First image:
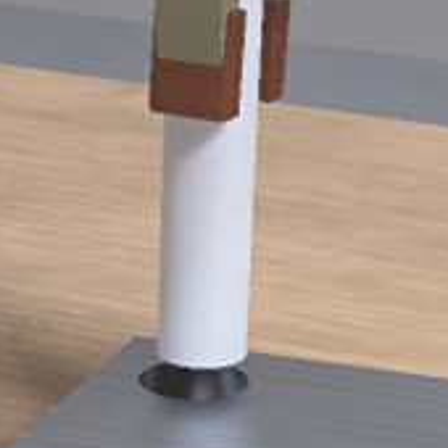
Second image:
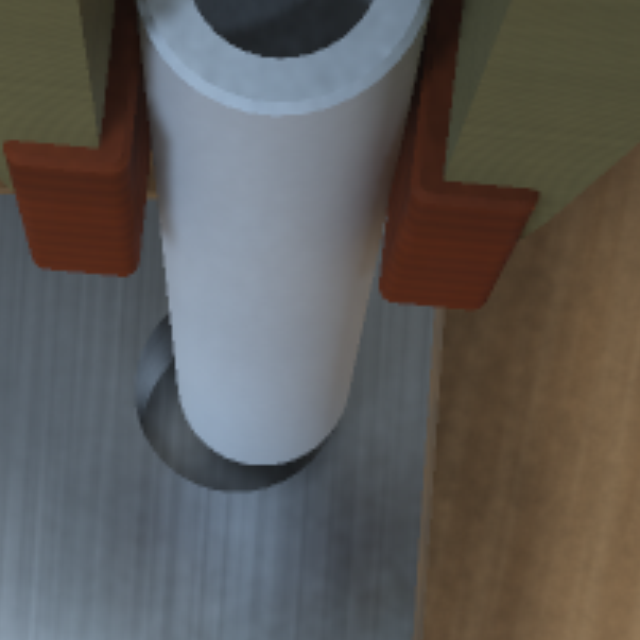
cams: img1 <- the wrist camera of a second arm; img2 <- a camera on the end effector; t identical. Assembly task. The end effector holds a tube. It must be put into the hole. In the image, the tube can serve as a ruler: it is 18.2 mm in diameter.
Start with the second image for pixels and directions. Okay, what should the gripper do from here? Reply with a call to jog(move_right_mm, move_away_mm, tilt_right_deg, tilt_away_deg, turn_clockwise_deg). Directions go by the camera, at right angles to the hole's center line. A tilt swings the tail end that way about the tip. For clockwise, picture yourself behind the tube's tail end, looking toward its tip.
jog(-2.7, 0.6, 0, 0, 0)
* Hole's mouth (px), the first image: (194,379)
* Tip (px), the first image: (201,352)
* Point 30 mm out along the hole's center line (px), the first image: (199,239)
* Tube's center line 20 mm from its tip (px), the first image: (205,259)
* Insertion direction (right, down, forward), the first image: [-0.08, 0.96, 0.28]
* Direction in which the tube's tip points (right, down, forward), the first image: [-0.08, 0.96, 0.28]
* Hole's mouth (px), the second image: (238,388)
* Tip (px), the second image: (263,379)
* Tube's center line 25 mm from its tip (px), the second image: (267,294)
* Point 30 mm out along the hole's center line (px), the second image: (238,288)
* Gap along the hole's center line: 0.52 cm
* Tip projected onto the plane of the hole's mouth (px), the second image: (262,394)
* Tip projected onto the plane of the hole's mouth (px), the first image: (200,375)
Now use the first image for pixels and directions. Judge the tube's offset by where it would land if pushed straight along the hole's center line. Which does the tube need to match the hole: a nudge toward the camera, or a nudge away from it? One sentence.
It needs a nudge toward the camera.
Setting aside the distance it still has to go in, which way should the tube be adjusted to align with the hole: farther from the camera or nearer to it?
Nearer
